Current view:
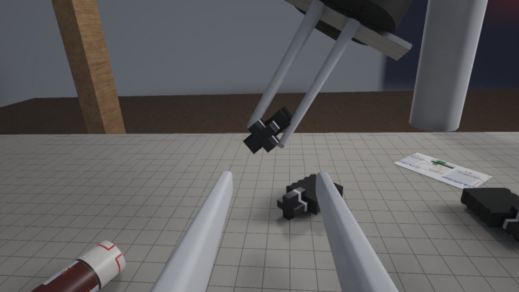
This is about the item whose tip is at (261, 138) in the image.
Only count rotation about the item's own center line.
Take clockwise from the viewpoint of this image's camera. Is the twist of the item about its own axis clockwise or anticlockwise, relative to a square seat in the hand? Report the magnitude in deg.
21 degrees clockwise
